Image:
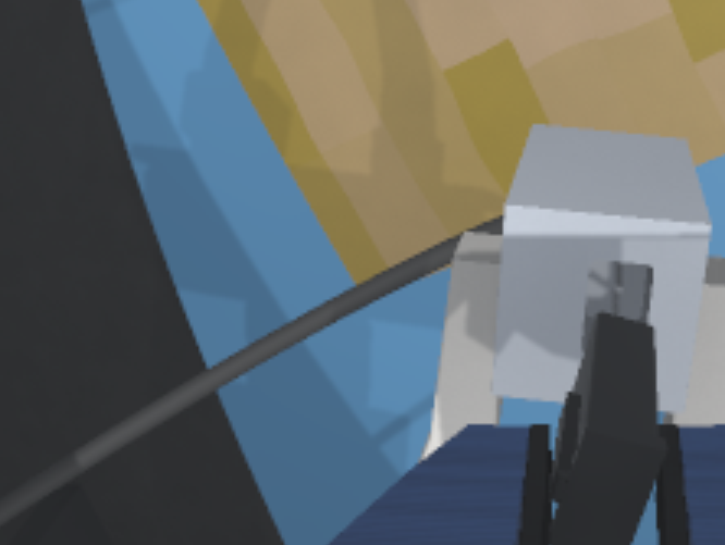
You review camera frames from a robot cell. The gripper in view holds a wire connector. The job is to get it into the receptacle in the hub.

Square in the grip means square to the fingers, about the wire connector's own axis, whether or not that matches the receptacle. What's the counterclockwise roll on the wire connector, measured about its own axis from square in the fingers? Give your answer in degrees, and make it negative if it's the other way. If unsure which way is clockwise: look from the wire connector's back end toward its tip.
-16
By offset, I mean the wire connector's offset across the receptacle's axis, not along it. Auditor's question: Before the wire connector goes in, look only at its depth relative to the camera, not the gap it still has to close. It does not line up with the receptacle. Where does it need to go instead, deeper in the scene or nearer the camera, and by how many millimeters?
Nearer the camera, 3 mm
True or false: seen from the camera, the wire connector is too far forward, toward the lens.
False
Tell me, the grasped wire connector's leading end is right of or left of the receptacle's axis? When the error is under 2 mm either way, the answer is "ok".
ok
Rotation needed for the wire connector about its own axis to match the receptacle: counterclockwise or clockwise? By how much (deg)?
counterclockwise, 10°
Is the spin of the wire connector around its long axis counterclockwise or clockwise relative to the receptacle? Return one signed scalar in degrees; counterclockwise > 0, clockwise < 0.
-10
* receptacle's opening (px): [617, 310]
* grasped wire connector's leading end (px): [612, 361]
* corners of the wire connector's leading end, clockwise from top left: [597, 309], [656, 325], [626, 411], [569, 396]
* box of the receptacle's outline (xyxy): [580, 259, 654, 359]
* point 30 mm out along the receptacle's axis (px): [618, 442]
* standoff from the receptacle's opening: 7 mm
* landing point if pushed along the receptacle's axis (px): [612, 335]
